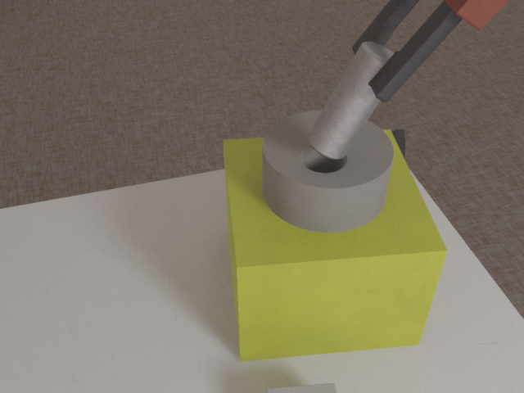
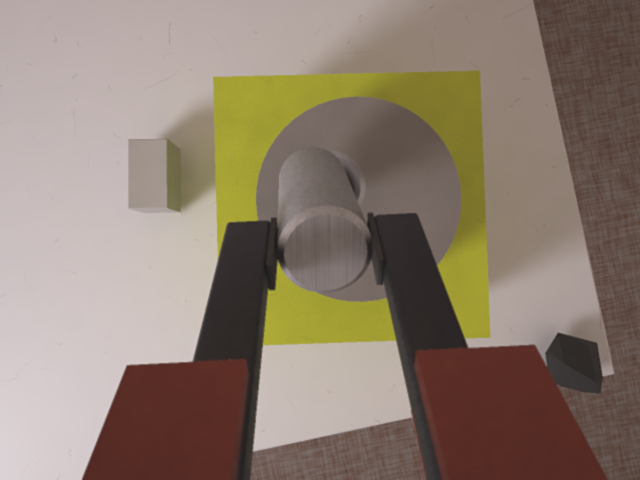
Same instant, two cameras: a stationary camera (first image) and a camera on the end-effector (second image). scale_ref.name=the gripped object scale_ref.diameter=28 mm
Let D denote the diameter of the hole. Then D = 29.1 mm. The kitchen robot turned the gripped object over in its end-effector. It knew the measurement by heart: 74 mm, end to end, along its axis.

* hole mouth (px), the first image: (323, 158)
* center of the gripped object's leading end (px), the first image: (324, 147)
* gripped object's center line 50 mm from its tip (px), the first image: (363, 85)
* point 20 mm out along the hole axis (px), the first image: (325, 134)
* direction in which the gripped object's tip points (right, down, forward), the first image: [-0.42, 0.73, 0.53]
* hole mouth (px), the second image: (328, 186)
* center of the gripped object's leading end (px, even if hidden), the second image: (312, 178)
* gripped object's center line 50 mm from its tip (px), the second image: (320, 222)
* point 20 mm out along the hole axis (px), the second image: (330, 180)
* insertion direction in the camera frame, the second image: [-0.02, 0.03, 1.00]
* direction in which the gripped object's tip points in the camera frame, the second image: [-0.07, -0.40, 0.91]
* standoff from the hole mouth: 14.6 mm
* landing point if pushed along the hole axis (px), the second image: (312, 183)
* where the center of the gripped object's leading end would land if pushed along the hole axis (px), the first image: (323, 164)
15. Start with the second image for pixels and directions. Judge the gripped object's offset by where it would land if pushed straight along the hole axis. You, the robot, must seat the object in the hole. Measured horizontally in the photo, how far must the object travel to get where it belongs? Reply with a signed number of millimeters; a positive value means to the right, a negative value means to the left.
+7.6 mm
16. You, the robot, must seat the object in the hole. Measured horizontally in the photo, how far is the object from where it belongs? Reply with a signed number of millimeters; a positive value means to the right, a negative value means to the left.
-7.6 mm
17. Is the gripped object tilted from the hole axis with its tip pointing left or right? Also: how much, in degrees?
left, 3°
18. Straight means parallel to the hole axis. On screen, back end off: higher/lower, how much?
Lower, 25°
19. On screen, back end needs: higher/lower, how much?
Higher, 25°
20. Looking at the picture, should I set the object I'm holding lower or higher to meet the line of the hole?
lower
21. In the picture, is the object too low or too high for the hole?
It's too high in the picture.
